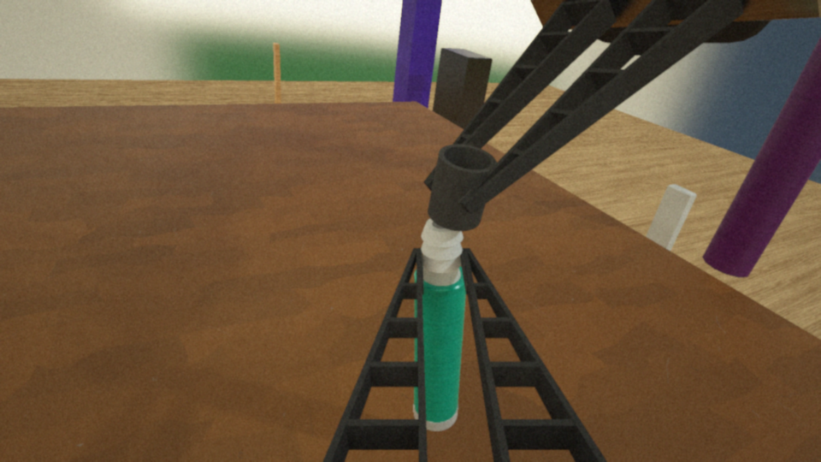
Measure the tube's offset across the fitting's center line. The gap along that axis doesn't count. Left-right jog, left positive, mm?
5 mm
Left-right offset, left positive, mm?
-5 mm
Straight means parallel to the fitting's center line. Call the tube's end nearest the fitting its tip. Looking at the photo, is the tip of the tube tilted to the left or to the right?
To the left.
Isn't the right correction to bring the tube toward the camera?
No
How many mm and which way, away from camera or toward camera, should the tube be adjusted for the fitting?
1 mm away from the camera.
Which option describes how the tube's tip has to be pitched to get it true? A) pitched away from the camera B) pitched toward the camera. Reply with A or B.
B
